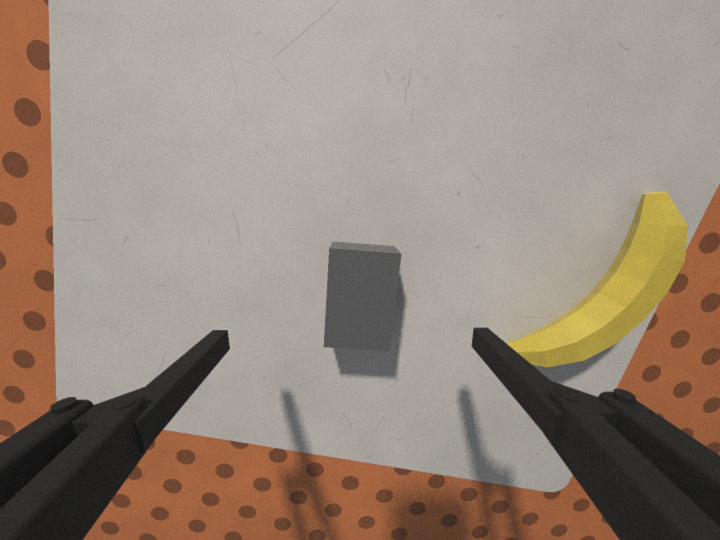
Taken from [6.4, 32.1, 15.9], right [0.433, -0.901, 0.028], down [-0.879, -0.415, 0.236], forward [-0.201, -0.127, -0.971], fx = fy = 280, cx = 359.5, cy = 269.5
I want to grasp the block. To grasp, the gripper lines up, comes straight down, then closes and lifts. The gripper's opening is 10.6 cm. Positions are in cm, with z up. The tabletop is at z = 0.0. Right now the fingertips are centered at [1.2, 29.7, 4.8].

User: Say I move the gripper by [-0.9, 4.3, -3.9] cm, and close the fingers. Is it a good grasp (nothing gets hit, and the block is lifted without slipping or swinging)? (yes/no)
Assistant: no

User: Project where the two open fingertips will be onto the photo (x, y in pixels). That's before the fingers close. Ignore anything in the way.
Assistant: [178, 291] and [370, 290]

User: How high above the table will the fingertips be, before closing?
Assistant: 0.9 cm

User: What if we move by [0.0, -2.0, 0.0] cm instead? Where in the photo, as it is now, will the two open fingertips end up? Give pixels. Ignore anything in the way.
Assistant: [273, 357] and [510, 354]

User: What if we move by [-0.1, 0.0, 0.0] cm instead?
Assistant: [228, 340] and [471, 338]

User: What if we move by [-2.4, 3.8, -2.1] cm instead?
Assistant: [158, 330] and [369, 328]

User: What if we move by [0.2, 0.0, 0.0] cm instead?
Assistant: [230, 335] and [475, 332]

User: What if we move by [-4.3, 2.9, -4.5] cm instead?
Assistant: [190, 346] and [366, 344]

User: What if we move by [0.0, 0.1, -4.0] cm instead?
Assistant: [258, 305] and [442, 304]

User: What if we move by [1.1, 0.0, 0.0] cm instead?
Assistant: [237, 318] and [485, 316]
